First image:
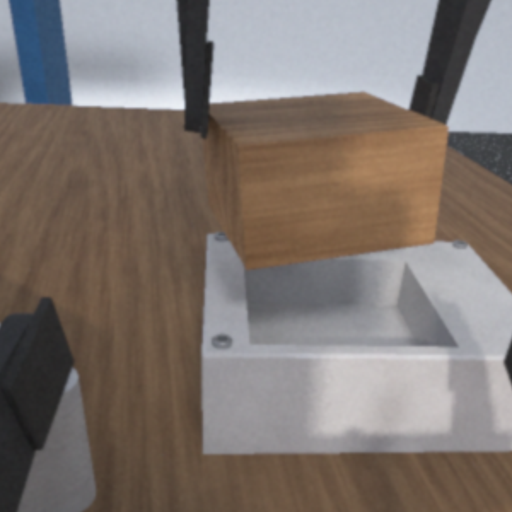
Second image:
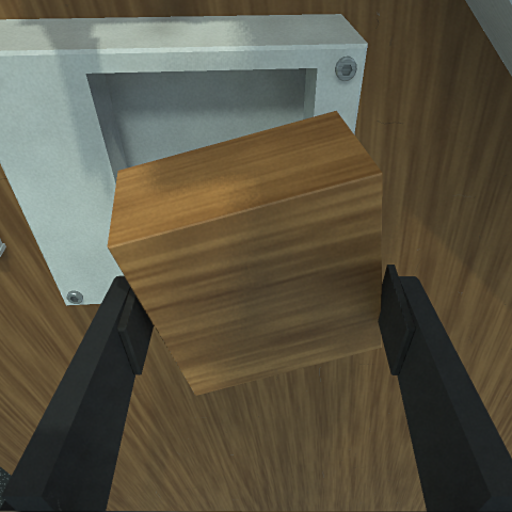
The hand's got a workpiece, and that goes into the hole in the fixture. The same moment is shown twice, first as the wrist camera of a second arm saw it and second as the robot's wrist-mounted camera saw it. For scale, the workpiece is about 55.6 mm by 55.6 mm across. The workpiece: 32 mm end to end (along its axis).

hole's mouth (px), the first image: [339, 296]
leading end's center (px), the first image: [311, 223]
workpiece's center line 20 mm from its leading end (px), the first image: [311, 158]
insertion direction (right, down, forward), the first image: [-0.07, 0.82, 0.56]
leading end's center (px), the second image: [251, 231]
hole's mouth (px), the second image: [213, 178]
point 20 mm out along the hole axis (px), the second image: [212, 212]
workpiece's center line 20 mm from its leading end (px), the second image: [262, 275]
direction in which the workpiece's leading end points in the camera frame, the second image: [-0.17, -0.71, 0.68]
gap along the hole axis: 22.8 mm
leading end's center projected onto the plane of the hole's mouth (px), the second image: [247, 191]
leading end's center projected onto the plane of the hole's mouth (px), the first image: [305, 288]
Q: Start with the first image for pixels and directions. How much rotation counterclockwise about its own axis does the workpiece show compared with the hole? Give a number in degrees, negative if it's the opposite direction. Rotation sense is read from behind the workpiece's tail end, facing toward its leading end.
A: 11.3
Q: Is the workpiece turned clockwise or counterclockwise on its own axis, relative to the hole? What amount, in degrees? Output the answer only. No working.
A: 11.3° counterclockwise
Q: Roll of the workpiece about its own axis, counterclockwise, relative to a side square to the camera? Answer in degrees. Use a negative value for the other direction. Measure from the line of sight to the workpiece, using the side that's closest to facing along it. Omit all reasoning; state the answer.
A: 18.7
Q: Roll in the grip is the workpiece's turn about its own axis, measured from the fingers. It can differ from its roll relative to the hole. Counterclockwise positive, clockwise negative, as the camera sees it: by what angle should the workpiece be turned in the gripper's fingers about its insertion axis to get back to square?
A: -11.3°
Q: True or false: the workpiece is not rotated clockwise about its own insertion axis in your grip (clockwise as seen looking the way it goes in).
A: True
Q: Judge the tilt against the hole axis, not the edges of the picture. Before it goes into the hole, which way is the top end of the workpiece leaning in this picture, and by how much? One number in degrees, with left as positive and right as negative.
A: 5.2°
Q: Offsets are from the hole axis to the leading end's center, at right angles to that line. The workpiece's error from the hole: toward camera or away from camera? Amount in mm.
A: Away from camera, 3.1 mm.
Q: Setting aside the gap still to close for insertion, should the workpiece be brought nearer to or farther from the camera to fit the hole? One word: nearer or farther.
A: nearer
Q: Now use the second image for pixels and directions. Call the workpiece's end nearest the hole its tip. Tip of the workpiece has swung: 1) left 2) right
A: 1
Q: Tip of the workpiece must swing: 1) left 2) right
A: 2
